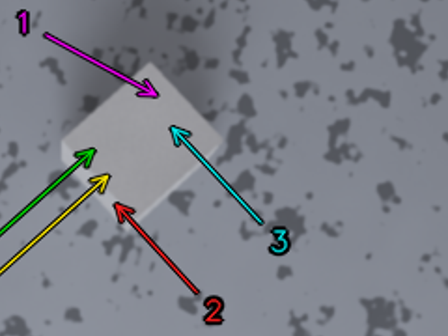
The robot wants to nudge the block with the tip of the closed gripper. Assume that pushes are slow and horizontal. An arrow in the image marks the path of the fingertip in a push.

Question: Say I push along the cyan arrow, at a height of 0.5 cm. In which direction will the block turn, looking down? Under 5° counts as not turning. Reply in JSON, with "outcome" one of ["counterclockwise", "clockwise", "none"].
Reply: {"outcome": "counterclockwise"}
